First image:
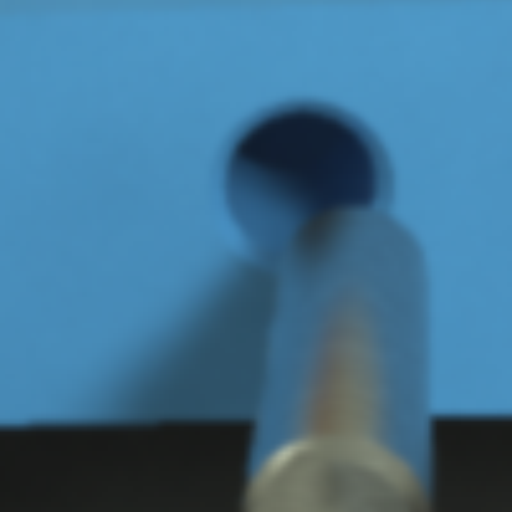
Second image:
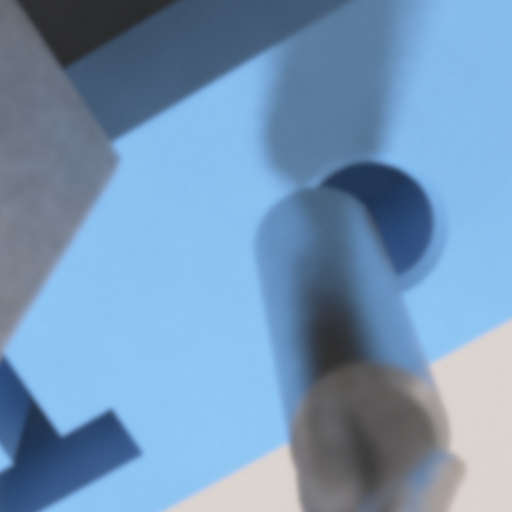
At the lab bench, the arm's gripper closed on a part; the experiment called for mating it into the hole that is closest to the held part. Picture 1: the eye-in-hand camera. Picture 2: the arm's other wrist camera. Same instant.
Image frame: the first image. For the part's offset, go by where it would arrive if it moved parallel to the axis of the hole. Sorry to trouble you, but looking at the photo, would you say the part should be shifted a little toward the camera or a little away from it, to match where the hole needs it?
toward
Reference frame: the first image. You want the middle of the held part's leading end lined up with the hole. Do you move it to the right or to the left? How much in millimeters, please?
Left, 3 mm
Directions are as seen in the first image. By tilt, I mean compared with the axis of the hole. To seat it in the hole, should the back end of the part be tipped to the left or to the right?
right
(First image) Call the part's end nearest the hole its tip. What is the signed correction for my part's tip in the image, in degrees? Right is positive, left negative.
-6°
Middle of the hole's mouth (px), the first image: (301, 189)
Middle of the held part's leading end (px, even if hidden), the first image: (353, 271)
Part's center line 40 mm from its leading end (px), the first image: (340, 471)
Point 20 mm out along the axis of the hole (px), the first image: (317, 266)
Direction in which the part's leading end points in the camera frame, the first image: [0.15, -0.30, 0.94]
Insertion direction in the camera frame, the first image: [0.05, -0.30, 0.95]
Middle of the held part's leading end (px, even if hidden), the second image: (315, 244)
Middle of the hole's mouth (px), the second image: (369, 227)
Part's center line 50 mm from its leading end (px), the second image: (372, 448)
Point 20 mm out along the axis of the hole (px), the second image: (374, 303)
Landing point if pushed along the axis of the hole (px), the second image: (315, 210)
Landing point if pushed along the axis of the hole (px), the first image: (344, 236)
